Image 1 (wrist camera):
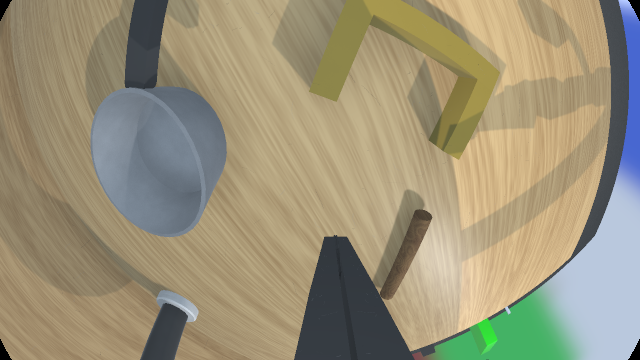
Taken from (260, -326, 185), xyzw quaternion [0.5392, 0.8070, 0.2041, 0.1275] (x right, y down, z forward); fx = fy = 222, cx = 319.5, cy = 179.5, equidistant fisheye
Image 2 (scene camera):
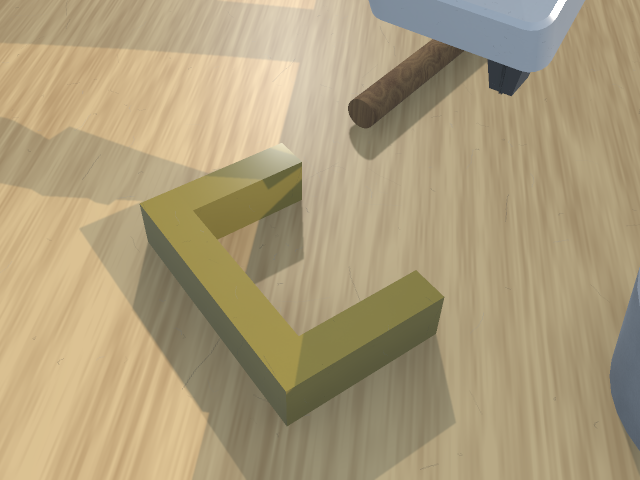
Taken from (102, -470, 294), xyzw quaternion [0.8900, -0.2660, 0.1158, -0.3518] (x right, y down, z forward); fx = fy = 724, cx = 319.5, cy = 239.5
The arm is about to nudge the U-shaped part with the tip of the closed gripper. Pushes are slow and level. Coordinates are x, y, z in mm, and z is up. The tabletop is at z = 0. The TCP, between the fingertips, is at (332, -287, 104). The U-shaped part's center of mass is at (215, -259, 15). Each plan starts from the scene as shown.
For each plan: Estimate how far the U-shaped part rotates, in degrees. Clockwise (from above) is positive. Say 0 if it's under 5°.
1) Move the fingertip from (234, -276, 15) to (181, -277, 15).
17
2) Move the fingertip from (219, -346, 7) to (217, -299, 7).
0
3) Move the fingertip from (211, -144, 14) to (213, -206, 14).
0
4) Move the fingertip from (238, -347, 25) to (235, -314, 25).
0
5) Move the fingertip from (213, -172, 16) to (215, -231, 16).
0
